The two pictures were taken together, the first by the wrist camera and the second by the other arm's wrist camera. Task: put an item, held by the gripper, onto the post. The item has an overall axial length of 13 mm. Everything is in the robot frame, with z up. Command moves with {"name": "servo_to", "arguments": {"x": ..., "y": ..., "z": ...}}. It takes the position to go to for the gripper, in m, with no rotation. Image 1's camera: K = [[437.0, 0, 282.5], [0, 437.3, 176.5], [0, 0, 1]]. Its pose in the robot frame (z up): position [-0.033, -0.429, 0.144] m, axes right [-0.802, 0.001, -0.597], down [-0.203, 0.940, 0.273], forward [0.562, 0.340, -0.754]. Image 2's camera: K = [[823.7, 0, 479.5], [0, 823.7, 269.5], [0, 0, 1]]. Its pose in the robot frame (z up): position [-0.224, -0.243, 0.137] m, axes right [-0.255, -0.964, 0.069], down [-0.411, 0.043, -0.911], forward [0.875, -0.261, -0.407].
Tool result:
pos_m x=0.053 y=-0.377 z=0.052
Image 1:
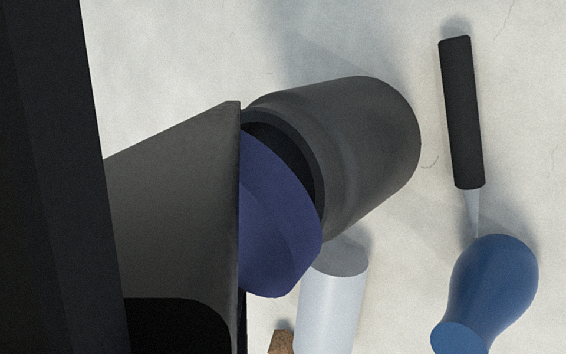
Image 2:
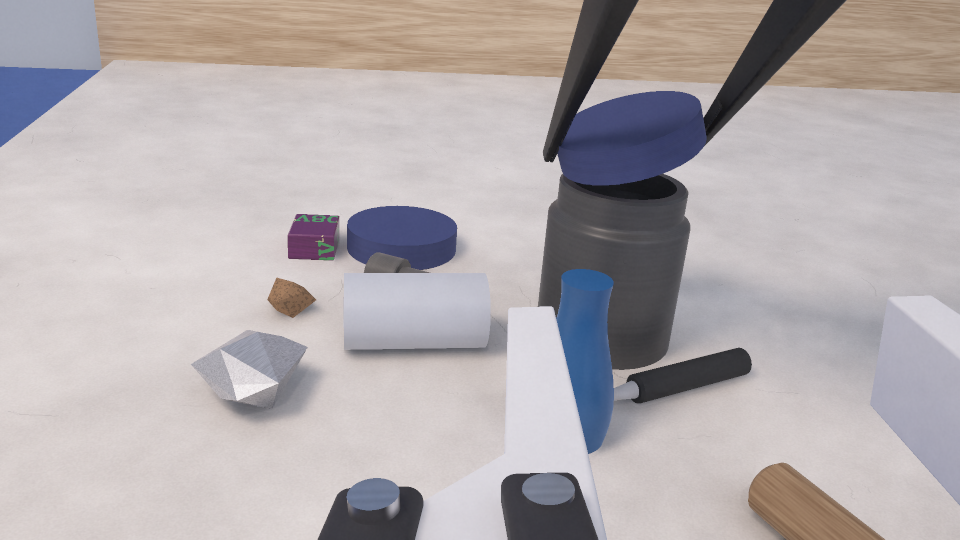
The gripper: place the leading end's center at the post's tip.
{"name": "servo_to", "arguments": {"x": 0.057, "y": -0.377, "z": 0.039}}

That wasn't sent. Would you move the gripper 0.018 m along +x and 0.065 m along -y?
{"name": "servo_to", "arguments": {"x": 0.071, "y": -0.442, "z": 0.052}}
